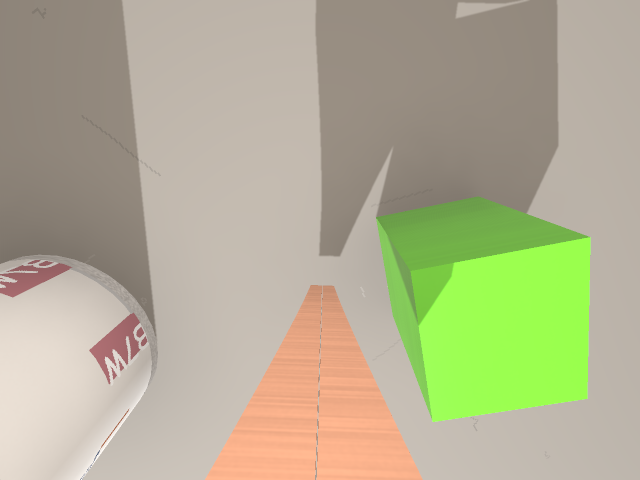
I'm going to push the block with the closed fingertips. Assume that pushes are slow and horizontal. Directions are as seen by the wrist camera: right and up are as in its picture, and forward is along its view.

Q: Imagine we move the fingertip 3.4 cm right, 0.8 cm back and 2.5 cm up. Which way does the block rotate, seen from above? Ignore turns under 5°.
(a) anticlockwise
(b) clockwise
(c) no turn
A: b

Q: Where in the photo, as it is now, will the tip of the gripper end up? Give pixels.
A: (434, 221)

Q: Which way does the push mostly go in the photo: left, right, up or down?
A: right

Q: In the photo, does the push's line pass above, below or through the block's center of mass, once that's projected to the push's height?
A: Above it
